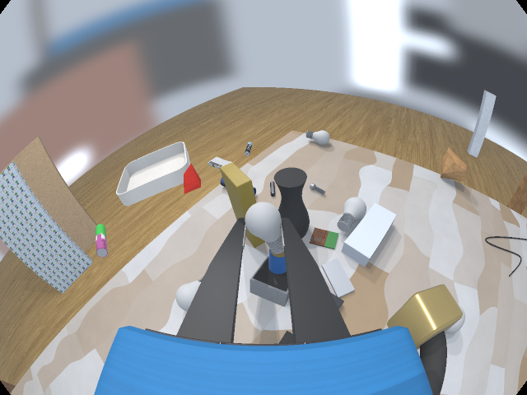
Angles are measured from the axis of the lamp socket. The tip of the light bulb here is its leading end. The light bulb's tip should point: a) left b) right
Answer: a
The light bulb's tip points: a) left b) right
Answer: b
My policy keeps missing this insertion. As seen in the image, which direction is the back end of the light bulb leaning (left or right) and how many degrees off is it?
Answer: Left, 26 degrees
